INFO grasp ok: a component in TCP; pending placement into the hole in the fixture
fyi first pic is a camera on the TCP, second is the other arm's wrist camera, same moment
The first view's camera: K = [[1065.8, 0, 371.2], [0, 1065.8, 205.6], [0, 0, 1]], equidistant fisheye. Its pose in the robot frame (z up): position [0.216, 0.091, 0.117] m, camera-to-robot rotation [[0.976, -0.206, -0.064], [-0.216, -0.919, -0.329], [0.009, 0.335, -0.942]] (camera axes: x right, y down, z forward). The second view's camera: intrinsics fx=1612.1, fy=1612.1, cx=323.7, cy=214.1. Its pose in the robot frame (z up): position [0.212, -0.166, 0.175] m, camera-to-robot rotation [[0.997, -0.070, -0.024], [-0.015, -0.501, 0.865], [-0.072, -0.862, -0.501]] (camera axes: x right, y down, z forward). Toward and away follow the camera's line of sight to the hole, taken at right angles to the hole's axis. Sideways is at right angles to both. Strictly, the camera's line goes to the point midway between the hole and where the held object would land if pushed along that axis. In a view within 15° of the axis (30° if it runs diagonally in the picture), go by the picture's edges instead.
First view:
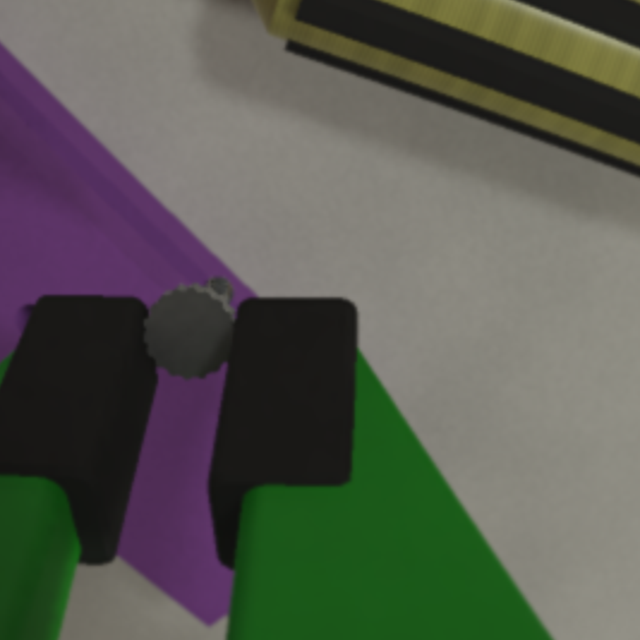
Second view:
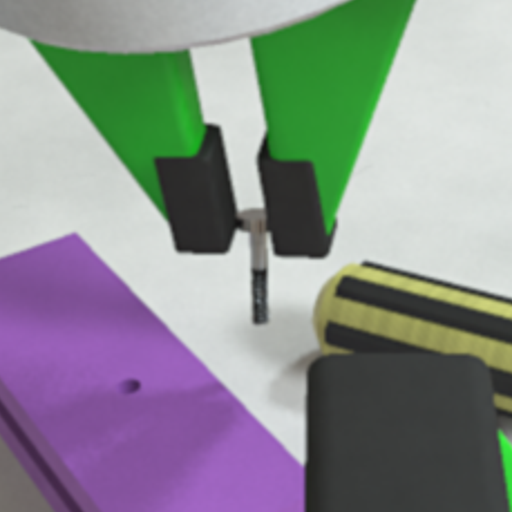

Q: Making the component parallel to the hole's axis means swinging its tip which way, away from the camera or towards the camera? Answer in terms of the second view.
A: Away
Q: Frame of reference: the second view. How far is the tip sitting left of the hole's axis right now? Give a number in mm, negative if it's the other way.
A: -23.0
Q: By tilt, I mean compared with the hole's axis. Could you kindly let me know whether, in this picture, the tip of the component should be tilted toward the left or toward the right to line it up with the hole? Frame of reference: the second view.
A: The tip should be tilted toward the right.
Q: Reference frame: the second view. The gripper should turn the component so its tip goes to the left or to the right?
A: So the tip goes to the right.
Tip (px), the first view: [218, 291]
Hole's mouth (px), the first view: [34, 321]
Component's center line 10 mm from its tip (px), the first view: [204, 312]
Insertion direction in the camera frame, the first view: [-0.01, -0.33, 0.94]
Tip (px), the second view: [260, 322]
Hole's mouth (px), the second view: [128, 386]
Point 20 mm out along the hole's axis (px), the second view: [111, 285]
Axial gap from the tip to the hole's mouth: 9.0 mm
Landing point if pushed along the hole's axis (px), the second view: [265, 366]
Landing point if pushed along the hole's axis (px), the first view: [229, 255]
